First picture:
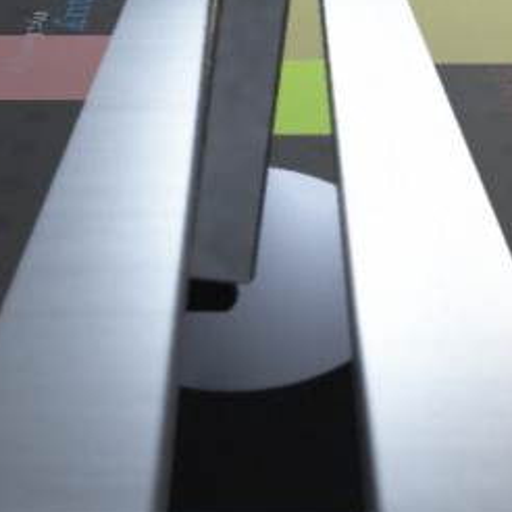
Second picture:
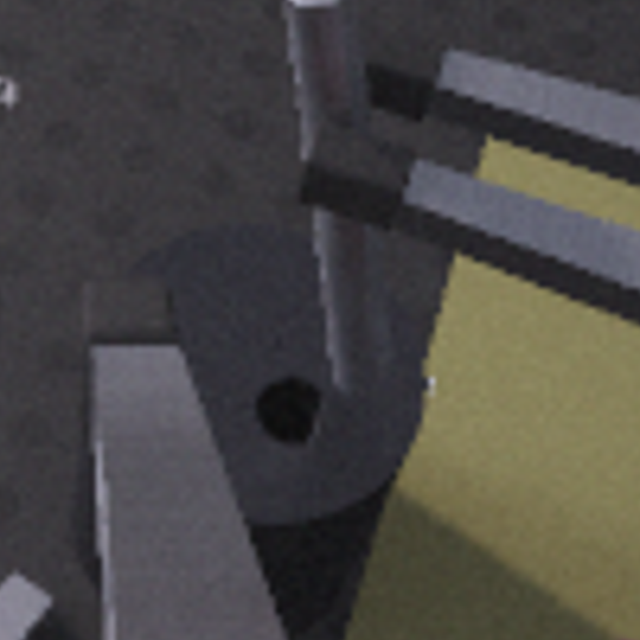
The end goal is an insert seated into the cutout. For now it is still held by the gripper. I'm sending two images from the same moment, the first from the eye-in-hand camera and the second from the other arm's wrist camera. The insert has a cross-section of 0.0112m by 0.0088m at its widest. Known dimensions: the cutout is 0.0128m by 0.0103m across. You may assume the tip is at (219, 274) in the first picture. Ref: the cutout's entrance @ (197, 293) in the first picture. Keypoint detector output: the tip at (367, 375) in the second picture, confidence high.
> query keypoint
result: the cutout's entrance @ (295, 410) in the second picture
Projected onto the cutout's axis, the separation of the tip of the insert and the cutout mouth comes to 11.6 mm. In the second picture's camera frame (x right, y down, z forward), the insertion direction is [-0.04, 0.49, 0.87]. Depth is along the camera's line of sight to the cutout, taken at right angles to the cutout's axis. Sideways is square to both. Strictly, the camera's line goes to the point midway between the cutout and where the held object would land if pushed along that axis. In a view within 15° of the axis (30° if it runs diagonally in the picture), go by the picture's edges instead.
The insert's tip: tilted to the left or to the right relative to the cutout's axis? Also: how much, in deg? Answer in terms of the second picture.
right, 17 degrees
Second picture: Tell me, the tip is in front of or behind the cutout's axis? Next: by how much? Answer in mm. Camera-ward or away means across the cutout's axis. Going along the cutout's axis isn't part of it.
behind, 4.5 mm
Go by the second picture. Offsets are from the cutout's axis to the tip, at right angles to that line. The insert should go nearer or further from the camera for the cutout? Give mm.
Nearer, 4.5 mm.
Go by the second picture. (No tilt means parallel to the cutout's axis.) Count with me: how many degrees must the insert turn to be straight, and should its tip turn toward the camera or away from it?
7 degrees, away from the camera.
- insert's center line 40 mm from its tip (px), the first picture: (251, 21)
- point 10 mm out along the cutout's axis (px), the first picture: (196, 244)
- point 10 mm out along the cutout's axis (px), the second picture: (304, 382)
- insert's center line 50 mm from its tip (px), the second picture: (344, 155)
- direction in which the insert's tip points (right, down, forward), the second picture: [0.20, 0.65, 0.73]
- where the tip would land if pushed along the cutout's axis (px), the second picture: (354, 407)
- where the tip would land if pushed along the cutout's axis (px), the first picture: (220, 334)
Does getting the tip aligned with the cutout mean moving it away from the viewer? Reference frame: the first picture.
yes
